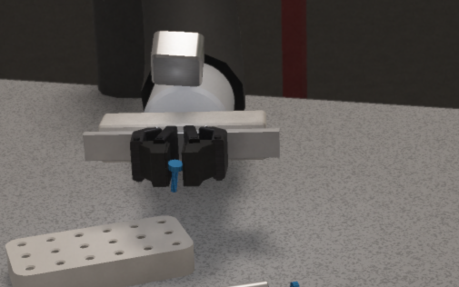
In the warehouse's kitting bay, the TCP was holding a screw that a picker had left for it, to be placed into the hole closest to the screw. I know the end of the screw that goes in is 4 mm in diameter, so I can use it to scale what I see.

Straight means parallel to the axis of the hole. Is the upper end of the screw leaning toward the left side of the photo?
No
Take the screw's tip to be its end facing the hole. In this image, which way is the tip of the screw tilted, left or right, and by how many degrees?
Left, 6 degrees
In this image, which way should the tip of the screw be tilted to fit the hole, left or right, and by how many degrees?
Right, 6 degrees
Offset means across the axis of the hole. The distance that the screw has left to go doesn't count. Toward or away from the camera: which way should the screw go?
Toward the camera
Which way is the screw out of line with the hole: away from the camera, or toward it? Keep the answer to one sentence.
It is out of line away from the camera.
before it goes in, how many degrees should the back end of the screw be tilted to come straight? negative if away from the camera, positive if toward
-10°
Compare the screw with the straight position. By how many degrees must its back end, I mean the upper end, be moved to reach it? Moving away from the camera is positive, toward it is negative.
+10°
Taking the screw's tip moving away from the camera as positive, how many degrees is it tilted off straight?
10°
